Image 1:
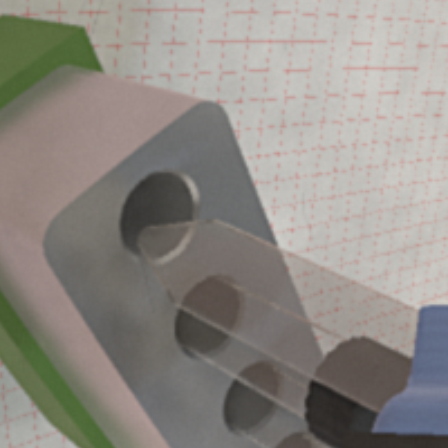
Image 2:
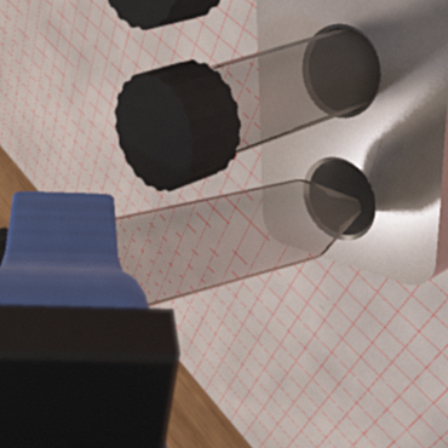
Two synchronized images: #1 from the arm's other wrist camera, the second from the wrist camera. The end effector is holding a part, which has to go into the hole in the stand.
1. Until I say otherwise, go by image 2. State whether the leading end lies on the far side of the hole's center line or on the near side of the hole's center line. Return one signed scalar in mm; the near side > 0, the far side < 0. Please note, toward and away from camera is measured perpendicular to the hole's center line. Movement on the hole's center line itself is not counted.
4.8
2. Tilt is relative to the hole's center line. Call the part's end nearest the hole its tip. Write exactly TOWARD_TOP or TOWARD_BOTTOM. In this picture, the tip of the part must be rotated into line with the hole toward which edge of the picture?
TOWARD_TOP
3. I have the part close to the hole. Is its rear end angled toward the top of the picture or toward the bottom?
Top
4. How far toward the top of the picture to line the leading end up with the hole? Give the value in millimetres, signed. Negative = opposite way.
3.2
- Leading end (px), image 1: (145, 237)
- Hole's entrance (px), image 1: (160, 217)
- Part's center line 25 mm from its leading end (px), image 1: (232, 280)
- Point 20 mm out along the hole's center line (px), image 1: (219, 244)
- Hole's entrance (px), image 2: (338, 199)
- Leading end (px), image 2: (352, 207)
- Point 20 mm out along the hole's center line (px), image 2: (280, 225)
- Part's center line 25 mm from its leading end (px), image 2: (273, 227)
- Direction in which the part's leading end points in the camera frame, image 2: [0.86, -0.20, 0.47]
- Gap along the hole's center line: 2.2 mm
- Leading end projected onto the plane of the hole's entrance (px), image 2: (358, 204)
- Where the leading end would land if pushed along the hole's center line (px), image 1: (140, 234)
